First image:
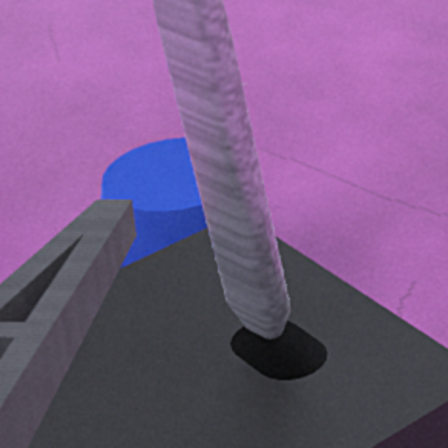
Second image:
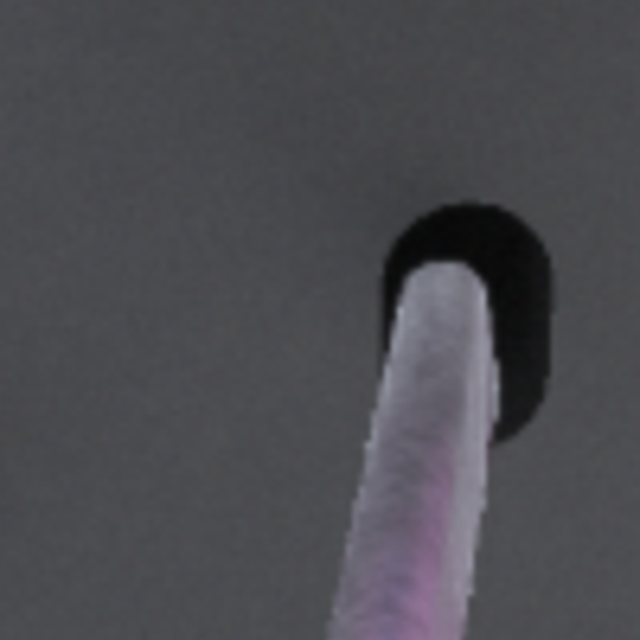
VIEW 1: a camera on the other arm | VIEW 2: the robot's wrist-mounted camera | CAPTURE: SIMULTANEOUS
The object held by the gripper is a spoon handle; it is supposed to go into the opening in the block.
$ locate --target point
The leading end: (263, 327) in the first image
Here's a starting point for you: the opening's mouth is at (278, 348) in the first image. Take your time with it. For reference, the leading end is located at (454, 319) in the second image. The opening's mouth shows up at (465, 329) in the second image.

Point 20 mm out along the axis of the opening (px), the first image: (261, 219)
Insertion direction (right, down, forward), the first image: [0.02, 0.84, 0.55]
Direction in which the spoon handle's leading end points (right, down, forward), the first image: [0.07, 0.78, 0.62]
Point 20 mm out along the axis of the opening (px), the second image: (479, 464)
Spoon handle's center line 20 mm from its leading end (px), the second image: (428, 466)
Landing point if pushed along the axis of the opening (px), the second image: (452, 300)
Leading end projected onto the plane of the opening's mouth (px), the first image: (266, 345)
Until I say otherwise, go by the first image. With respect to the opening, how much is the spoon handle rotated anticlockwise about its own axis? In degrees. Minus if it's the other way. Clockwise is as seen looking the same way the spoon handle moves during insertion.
9
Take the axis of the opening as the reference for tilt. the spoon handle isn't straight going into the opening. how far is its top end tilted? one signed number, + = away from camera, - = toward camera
-4°
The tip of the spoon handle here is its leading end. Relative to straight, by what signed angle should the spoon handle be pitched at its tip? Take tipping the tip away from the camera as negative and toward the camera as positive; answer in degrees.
+4°
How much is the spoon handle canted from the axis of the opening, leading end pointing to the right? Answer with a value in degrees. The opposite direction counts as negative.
4
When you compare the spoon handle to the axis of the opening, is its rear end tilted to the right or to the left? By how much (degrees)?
Left, 4°
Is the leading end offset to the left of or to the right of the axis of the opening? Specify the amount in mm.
Left, 2 mm
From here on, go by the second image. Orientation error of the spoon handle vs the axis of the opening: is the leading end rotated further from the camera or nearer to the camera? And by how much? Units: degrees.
Nearer, 1°
